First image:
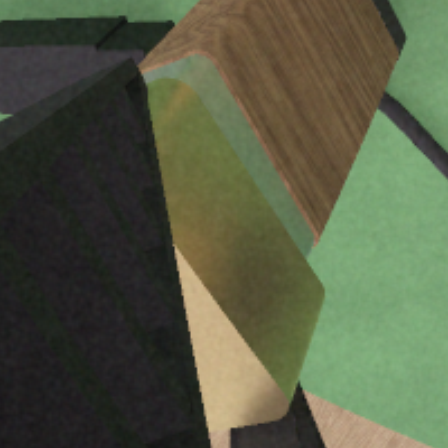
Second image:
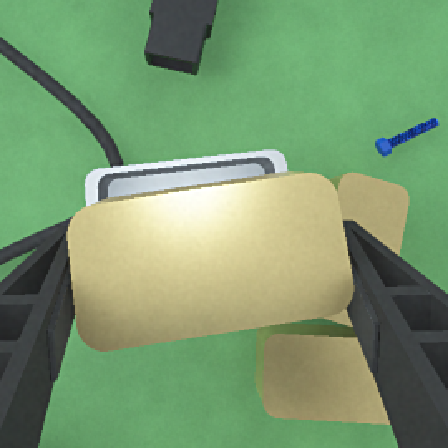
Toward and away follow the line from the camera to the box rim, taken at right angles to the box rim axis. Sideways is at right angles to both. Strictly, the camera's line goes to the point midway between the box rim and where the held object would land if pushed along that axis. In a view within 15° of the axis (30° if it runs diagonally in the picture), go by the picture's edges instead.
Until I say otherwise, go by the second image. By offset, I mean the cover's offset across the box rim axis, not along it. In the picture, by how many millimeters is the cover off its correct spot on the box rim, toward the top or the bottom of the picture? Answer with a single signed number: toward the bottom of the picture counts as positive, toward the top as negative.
+7.7 mm

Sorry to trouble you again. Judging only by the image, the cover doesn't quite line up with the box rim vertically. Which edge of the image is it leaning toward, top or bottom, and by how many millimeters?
Bottom, 7.7 mm

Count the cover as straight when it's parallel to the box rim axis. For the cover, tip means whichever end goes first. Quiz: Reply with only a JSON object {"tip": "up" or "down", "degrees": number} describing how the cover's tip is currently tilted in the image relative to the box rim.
{"tip": "up", "degrees": 5}

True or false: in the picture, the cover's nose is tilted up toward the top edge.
True

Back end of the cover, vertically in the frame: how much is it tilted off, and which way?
5°, down

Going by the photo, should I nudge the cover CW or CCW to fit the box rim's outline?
Nudge it 2° CW.

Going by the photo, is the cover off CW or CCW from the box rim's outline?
It's off 2° CCW.

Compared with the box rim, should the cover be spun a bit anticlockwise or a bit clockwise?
clockwise

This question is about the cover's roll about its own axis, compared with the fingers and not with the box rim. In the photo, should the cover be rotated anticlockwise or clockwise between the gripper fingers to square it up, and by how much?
It should be rotated 7° clockwise between the fingers.

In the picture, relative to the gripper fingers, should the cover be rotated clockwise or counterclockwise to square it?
It should be rotated clockwise.

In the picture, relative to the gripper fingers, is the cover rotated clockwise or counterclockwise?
It's rotated counterclockwise.

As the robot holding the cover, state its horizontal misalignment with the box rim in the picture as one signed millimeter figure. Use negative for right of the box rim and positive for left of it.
-3.8 mm
